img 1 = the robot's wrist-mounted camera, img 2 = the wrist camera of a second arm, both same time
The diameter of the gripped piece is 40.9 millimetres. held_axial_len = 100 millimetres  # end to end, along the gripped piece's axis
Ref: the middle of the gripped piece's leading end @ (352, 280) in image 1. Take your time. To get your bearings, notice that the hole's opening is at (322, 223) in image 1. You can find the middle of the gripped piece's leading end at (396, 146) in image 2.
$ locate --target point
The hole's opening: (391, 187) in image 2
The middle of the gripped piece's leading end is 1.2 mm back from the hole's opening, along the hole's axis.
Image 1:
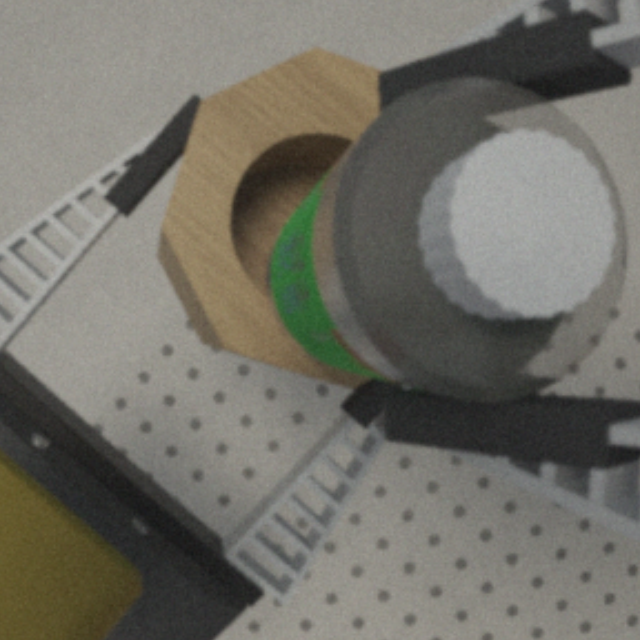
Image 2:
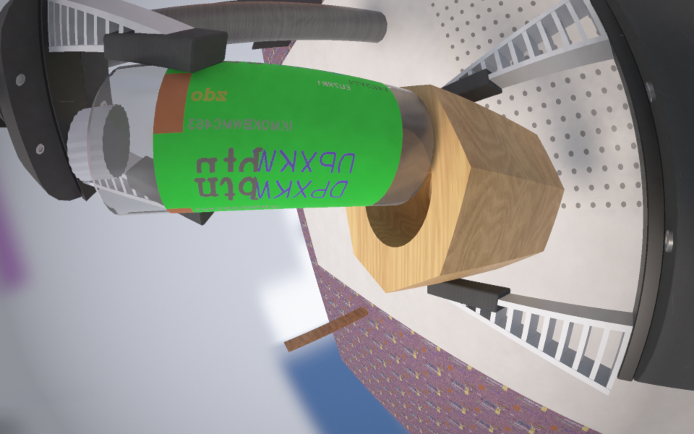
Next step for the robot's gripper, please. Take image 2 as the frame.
Tilt the gripped piece's rear end 3° farther from the camera, pivoting on its leading end. Shift the gripped piece 14.5 mm down in the image and 2.2 mm farther from the camera. Then guide it straight in.
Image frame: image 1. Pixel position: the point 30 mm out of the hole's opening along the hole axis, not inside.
(356, 203)
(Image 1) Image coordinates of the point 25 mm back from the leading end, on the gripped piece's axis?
(378, 272)
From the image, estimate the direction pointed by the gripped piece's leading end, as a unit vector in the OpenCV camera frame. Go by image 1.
[0.08, 0.01, 1.00]
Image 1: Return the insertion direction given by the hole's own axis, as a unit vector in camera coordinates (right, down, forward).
[0.02, 0.01, 1.00]
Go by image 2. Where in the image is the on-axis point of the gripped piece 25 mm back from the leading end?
(329, 140)
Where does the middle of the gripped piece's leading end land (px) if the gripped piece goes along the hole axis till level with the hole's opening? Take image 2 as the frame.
(399, 147)
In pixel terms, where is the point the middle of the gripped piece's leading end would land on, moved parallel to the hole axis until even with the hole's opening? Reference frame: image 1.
(351, 280)
